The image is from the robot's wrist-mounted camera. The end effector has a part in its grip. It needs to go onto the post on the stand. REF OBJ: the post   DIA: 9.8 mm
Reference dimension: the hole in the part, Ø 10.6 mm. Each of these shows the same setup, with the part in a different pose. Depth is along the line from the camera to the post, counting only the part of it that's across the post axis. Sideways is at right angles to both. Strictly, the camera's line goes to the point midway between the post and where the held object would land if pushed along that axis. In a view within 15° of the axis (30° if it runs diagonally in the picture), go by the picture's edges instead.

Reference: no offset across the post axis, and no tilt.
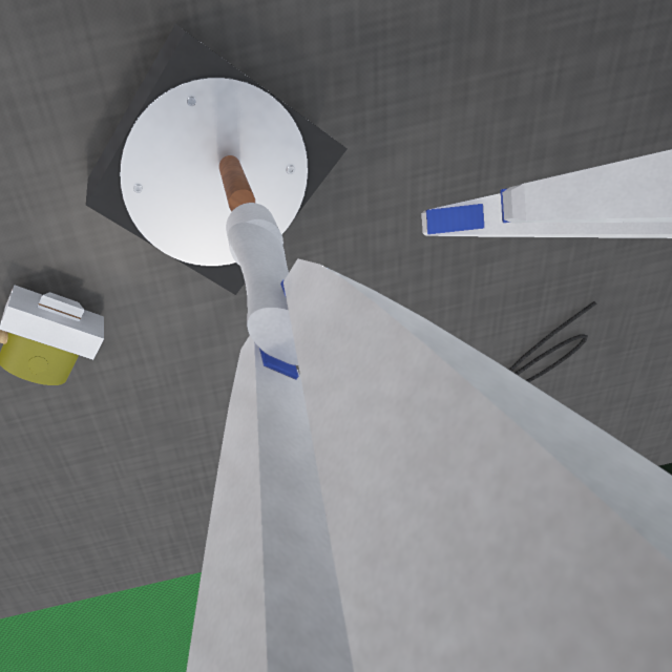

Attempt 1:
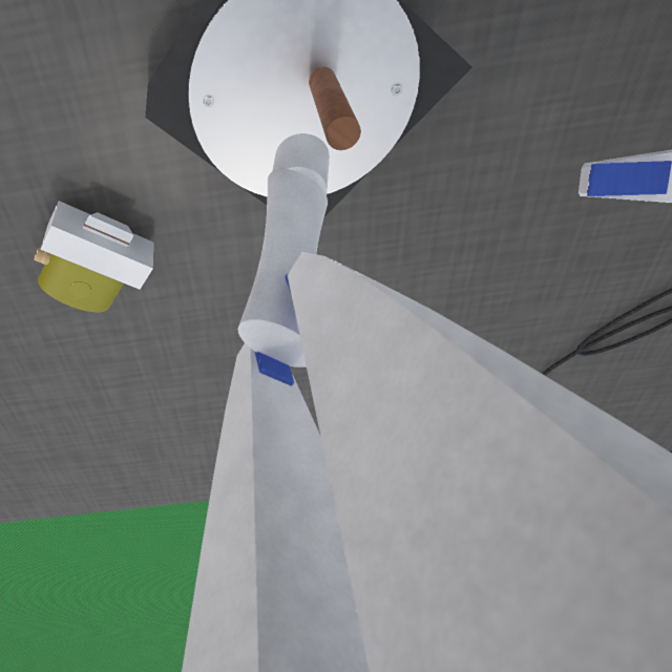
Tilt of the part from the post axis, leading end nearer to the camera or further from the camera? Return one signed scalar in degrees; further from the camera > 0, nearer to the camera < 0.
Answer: -8
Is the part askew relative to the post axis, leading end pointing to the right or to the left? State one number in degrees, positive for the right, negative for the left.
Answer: +11
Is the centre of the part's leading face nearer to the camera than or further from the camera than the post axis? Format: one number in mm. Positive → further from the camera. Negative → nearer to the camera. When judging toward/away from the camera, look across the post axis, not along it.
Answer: +0.5
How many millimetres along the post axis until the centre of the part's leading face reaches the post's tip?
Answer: 4.8 mm

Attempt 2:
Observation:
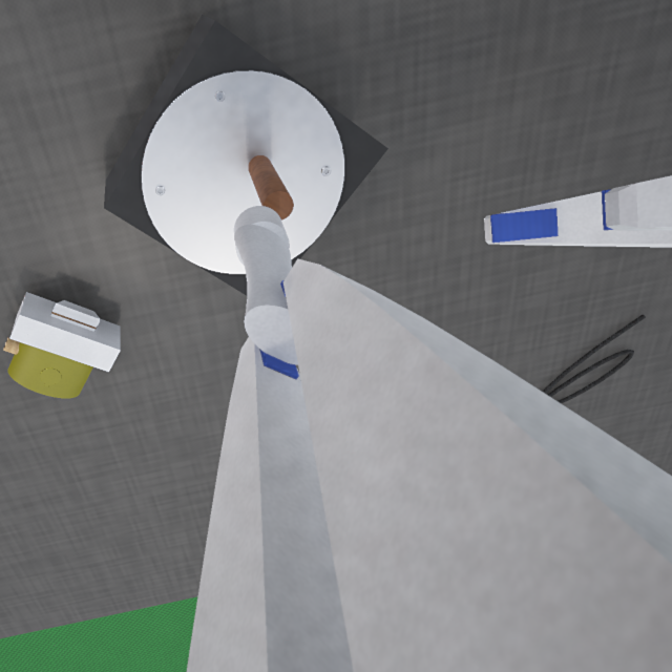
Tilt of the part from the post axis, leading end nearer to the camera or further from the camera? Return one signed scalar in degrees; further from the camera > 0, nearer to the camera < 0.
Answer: +1
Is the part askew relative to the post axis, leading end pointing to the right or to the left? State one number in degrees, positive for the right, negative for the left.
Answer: +1
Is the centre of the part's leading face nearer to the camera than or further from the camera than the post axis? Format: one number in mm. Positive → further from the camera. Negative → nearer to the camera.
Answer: +2.1
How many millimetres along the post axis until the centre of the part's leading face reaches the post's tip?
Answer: 7.2 mm

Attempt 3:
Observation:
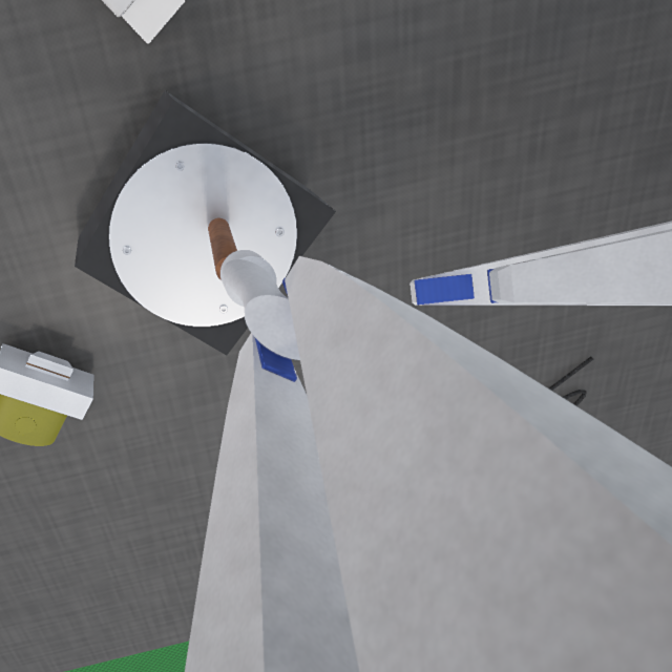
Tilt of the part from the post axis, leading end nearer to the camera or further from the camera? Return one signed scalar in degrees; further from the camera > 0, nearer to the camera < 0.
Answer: +9
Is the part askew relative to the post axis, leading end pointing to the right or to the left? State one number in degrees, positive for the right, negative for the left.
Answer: -3
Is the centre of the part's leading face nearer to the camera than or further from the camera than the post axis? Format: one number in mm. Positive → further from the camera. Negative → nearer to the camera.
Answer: -2.8
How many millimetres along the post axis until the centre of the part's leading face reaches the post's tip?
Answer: 15.1 mm

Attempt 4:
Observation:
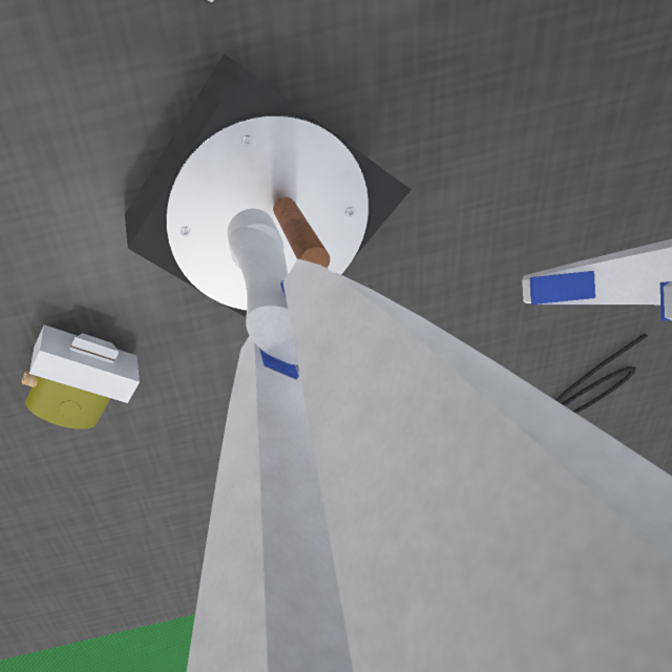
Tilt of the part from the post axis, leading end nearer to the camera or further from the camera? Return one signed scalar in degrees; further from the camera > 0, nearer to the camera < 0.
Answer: +2
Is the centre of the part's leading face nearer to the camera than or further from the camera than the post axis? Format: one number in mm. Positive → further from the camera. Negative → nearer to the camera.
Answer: -19.0
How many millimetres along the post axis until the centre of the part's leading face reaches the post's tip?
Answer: 0.4 mm

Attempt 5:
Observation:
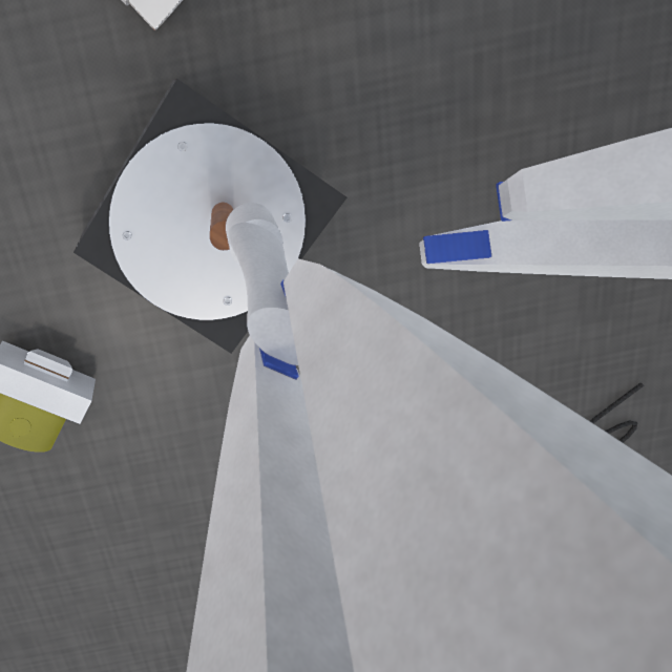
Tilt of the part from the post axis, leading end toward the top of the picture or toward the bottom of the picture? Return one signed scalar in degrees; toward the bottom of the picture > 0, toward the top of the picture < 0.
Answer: -10
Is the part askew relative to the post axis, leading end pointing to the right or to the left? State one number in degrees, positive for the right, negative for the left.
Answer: -3
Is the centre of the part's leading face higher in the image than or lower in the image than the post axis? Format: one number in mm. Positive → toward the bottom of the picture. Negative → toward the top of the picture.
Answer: -4.3
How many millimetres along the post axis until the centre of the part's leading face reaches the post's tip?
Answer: Can't tell exactly when looking along the axis: roughly 0 to 11 mm. A look from the side would settle it.

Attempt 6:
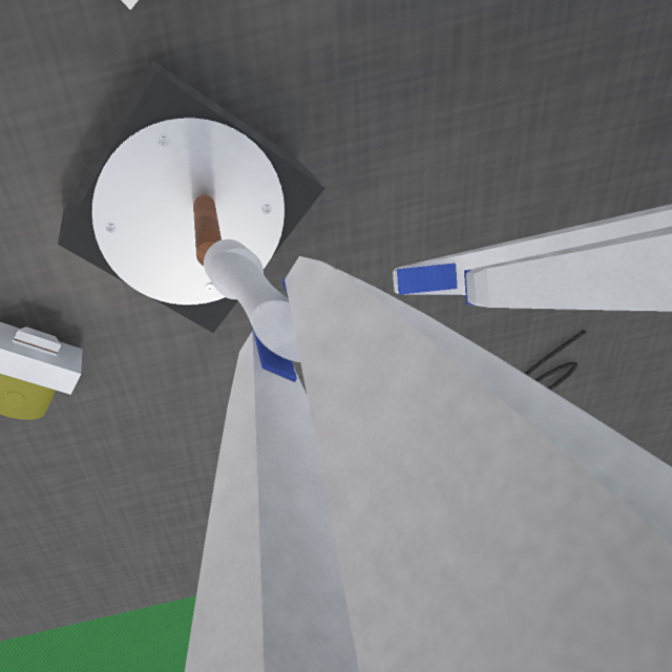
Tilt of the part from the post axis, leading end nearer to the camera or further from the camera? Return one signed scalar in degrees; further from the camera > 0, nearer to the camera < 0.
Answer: +9
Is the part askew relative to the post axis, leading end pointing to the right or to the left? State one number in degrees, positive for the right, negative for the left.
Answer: -8
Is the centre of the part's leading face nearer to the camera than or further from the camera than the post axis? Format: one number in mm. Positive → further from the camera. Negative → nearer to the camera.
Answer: -1.4
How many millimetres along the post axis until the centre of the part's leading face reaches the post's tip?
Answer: 12.8 mm

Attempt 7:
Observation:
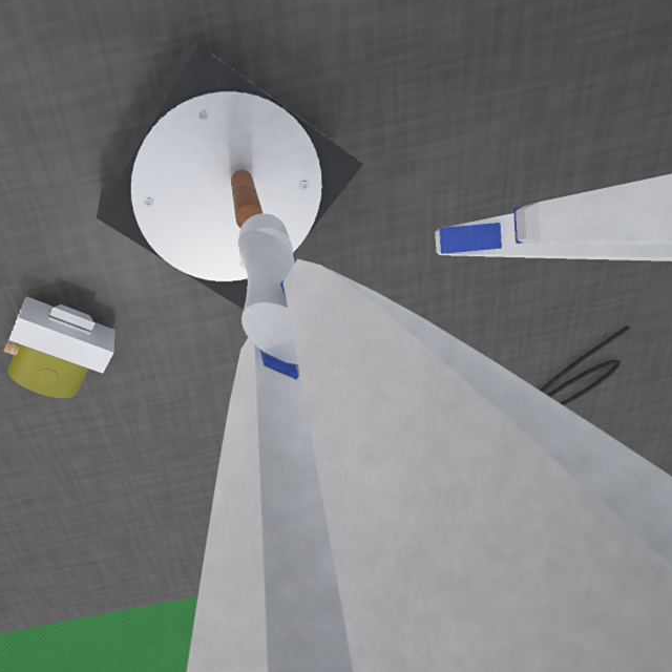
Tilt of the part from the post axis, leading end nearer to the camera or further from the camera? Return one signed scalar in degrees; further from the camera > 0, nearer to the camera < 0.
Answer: +2
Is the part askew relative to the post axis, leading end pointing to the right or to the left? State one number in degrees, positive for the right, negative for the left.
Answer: +1
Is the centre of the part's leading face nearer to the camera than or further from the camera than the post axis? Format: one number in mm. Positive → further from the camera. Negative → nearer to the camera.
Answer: +1.4
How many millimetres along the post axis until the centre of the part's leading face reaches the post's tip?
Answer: 19.2 mm
